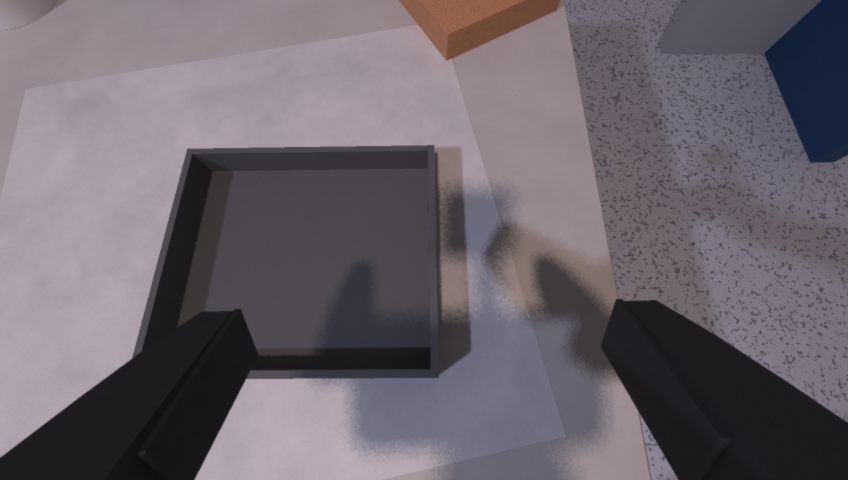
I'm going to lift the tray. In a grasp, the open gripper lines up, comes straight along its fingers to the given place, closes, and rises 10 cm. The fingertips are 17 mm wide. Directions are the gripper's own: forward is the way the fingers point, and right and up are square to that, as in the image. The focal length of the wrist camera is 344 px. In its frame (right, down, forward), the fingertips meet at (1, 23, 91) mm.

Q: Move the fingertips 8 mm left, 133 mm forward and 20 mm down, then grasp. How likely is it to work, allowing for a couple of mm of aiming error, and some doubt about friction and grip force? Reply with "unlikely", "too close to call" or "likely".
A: likely

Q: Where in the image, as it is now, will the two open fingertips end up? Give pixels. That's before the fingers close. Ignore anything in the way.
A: (337, 199) and (487, 195)

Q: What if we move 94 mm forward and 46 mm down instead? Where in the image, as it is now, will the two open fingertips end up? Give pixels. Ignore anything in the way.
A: (343, 269) and (509, 264)

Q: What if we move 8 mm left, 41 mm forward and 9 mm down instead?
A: (282, 269) and (529, 263)

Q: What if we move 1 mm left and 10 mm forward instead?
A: (262, 307) and (588, 298)

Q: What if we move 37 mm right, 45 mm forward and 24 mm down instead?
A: (403, 291) and (631, 285)
